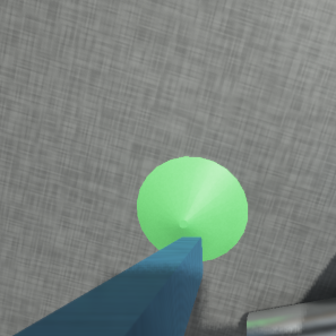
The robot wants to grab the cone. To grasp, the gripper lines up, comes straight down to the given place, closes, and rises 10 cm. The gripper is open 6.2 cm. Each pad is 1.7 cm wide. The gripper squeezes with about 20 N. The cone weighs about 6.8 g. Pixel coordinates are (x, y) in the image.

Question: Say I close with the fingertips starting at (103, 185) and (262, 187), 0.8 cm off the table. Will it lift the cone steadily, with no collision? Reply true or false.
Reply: false
